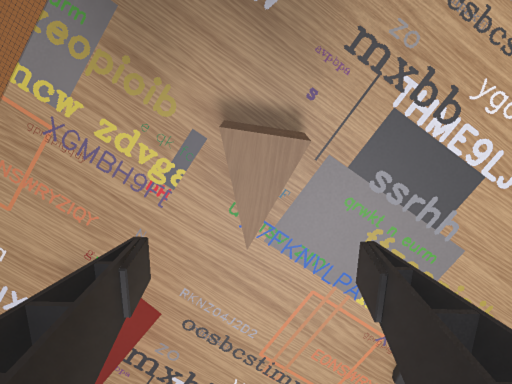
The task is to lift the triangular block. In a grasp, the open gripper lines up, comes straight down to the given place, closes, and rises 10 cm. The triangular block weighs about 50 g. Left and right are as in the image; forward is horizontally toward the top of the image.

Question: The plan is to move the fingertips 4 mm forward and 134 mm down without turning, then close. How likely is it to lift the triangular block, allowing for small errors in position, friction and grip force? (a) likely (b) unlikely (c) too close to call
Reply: a

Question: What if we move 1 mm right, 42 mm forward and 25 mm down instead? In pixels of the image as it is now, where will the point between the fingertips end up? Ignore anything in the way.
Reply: [257, 131]

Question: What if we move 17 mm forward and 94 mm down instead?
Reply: [255, 157]

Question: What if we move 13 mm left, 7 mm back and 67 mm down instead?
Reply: [229, 213]

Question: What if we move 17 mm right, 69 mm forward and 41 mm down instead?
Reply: [295, 59]

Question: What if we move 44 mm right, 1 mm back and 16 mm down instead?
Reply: [366, 244]

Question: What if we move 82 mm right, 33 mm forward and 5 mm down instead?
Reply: [491, 165]

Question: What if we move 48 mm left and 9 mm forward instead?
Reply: [115, 236]
